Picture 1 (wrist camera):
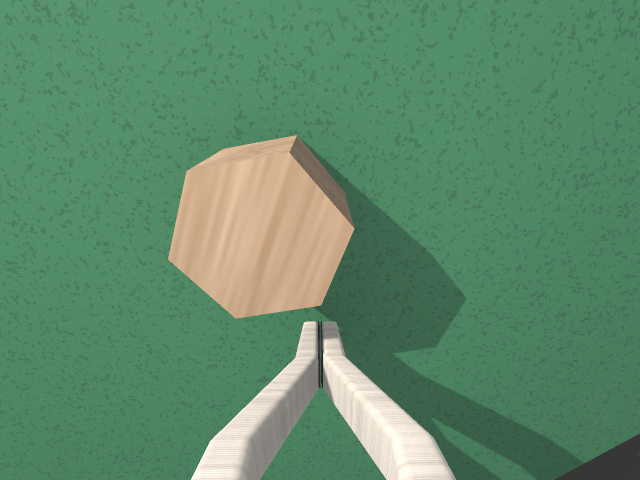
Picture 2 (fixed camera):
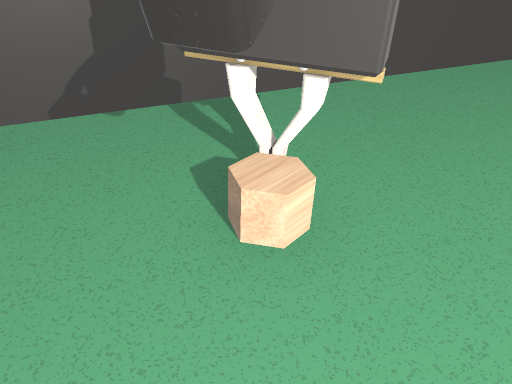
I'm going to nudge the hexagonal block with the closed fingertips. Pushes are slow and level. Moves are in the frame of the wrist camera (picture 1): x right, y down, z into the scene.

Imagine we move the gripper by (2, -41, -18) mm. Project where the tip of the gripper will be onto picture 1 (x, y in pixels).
(325, 219)

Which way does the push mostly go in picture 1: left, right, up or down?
up

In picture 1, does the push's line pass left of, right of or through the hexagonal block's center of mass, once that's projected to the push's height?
Right of it

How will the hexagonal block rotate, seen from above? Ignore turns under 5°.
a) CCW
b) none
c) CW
a
